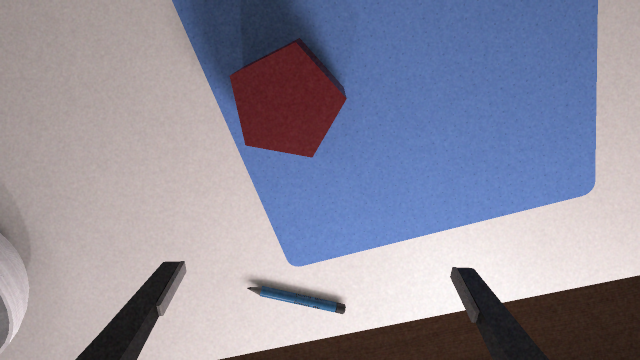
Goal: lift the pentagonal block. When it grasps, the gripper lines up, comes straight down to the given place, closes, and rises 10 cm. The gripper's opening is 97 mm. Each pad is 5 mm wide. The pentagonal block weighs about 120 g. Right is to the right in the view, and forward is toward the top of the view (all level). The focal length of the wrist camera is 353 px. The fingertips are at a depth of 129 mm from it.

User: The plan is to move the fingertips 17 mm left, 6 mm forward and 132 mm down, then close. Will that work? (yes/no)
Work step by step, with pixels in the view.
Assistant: Open fingertips: [226, 136] and [365, 139]
Their height above the table: 22 mm
Way in: clear.
The fingers overlap it by 15 mm from their tips.
Width at the pads: 47 mm
Once gripped, the pads press on it about 20° from head-on.
Weight: about 120 g
Center of mass: [288, 99], 28 mm horizontally from the middle of where it's gripped
The pads can hold that.
Answer: yes

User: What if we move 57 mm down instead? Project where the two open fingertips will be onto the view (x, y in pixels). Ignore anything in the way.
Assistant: [225, 194] and [414, 198]

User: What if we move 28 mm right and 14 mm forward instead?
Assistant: [259, 233] and [537, 239]

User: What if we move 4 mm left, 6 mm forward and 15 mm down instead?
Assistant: [186, 229] and [431, 234]

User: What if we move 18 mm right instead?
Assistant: [236, 266] and [501, 271]
